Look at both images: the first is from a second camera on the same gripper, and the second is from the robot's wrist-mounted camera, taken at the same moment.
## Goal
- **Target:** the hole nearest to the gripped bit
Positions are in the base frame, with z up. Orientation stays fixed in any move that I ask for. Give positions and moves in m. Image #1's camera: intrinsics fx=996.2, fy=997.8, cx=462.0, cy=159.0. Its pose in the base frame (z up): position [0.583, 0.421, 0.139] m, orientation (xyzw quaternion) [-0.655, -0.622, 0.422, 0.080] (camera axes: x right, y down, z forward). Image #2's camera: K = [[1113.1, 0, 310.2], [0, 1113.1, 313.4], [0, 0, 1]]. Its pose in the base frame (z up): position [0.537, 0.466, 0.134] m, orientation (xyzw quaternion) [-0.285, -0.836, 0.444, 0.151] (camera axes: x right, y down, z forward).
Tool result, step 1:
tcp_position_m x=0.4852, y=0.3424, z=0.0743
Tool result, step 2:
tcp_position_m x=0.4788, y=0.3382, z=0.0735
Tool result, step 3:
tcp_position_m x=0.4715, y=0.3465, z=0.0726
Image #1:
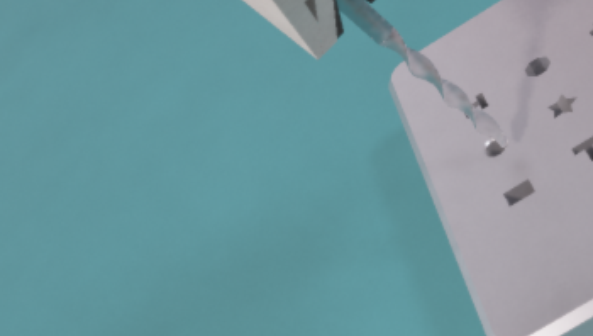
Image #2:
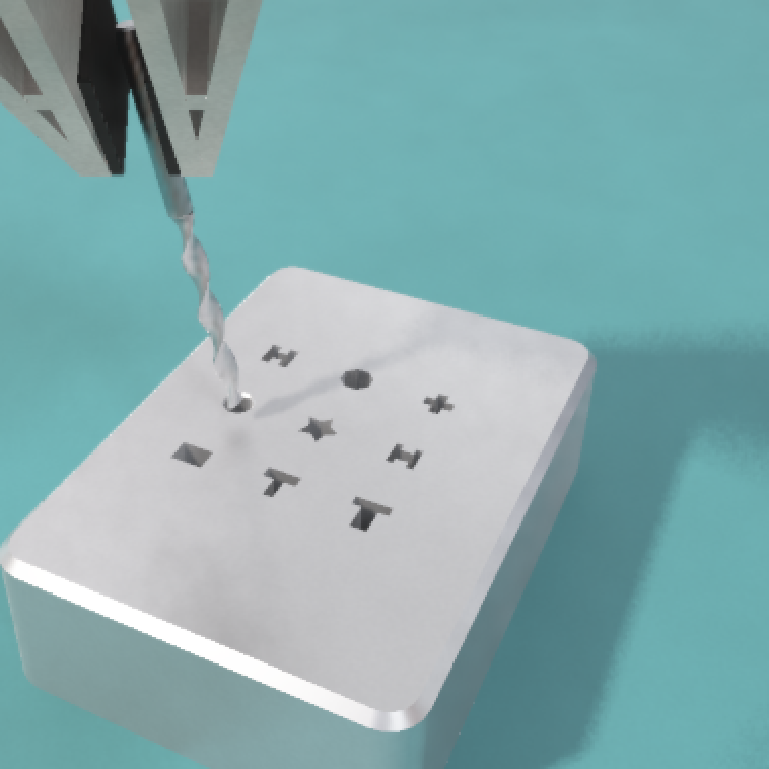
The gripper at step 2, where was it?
x=0.4788, y=0.3382, z=0.0735

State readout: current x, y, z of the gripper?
x=0.4715, y=0.3465, z=0.0726

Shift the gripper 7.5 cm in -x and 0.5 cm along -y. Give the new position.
x=0.3965, y=0.3415, z=0.0726
